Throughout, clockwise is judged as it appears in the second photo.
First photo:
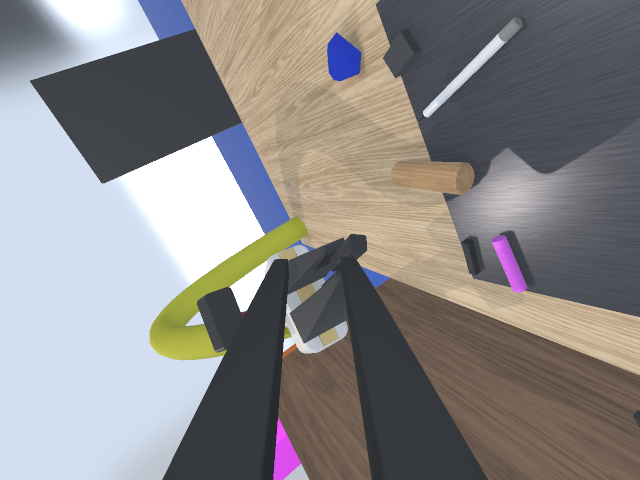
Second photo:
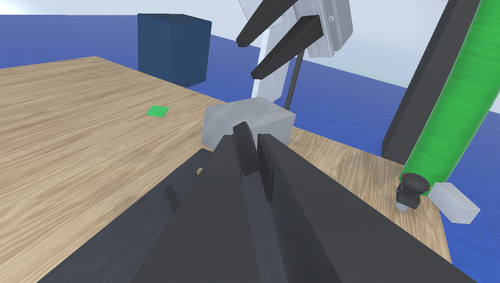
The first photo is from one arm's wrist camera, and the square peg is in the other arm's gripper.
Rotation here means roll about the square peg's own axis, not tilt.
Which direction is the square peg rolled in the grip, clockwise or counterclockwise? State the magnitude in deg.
counterclockwise, 28°

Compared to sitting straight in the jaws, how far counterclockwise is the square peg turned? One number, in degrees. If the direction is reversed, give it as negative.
28
